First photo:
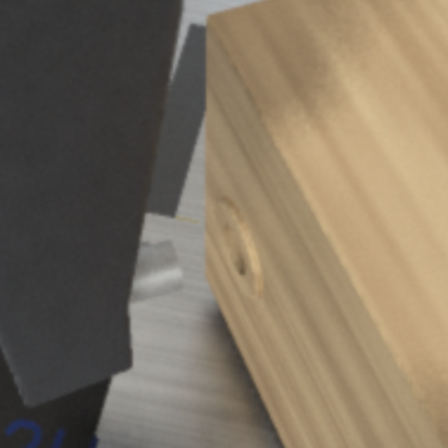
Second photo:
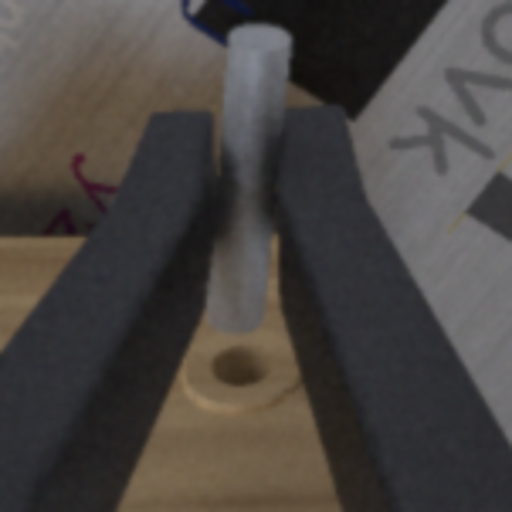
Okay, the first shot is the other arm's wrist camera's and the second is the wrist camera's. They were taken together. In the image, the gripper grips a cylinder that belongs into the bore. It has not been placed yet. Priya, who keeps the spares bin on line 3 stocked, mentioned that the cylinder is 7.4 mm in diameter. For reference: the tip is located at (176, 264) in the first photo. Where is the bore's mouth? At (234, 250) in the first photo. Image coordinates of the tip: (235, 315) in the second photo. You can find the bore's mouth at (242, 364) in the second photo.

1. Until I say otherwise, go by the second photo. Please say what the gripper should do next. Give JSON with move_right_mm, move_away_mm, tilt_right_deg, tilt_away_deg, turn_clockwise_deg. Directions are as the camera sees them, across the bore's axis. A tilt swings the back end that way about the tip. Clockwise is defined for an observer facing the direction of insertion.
{"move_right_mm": 0.9, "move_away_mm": 2.7, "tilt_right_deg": -5, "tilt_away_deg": 0, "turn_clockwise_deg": 0}
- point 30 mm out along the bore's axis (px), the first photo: (39, 318)
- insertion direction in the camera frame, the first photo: [0.92, -0.33, 0.23]
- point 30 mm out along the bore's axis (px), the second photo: (241, 159)
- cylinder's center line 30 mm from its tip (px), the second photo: (254, 101)
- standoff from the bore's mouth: 9.4 mm
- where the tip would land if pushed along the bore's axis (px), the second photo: (236, 379)
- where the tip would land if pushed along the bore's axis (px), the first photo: (236, 243)
